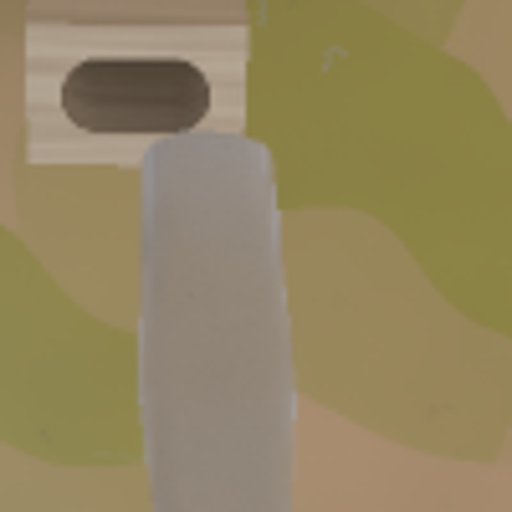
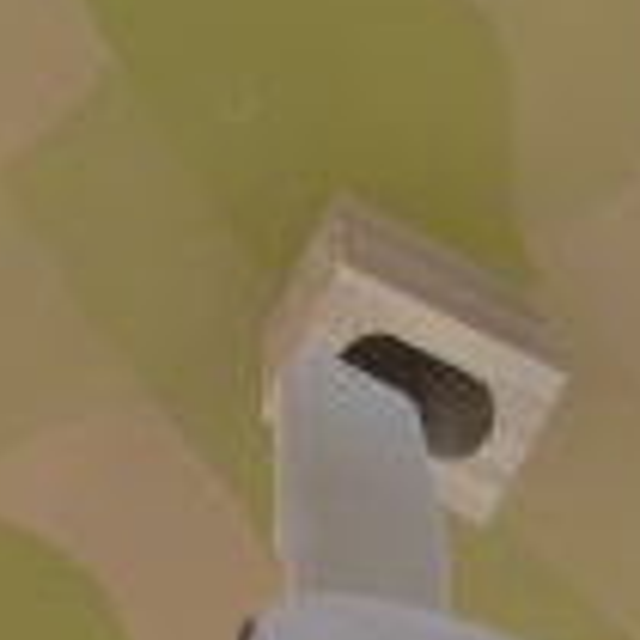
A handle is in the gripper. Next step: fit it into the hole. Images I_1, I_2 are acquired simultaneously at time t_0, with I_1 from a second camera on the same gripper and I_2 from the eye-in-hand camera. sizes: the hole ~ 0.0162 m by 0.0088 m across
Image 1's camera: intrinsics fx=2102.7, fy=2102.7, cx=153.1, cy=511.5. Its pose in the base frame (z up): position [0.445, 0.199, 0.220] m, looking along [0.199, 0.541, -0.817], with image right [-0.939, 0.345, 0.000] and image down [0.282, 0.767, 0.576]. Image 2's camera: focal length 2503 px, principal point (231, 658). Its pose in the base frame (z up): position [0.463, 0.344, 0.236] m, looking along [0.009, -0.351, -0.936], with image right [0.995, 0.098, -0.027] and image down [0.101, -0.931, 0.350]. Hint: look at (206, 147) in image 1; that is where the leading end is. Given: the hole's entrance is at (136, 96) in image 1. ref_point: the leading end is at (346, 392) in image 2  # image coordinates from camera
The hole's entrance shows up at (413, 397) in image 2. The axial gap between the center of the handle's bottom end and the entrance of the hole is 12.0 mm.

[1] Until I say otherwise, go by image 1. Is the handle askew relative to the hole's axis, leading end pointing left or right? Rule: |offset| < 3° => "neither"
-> neither
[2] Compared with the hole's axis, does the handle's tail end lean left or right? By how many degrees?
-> 0°
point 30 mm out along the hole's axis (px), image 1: (133, 226)
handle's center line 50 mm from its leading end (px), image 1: (218, 415)
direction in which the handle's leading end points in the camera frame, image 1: [0.00, -0.59, 0.81]
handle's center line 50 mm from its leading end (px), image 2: (364, 563)
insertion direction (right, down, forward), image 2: [0.03, -0.35, 0.94]
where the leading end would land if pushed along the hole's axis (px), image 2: (344, 360)
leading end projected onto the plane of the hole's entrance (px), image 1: (204, 99)
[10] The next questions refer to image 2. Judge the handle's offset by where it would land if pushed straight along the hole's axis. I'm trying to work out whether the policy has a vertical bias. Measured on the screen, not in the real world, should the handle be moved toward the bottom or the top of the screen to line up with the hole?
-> Bottom
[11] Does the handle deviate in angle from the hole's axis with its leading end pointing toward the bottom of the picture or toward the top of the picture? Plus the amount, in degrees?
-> down, 1°
